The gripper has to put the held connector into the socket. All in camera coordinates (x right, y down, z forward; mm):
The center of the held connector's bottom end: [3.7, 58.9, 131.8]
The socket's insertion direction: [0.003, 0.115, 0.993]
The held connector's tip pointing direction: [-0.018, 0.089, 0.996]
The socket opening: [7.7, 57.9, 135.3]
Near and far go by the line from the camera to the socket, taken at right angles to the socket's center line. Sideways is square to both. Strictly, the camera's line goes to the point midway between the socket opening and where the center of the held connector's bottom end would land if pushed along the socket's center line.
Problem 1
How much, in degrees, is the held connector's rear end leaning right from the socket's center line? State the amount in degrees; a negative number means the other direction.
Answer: 1
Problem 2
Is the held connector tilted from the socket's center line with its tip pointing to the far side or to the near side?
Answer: near side
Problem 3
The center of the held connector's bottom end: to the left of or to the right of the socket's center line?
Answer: left
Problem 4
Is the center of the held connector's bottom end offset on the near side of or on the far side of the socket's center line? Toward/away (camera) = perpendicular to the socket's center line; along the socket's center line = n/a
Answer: far side
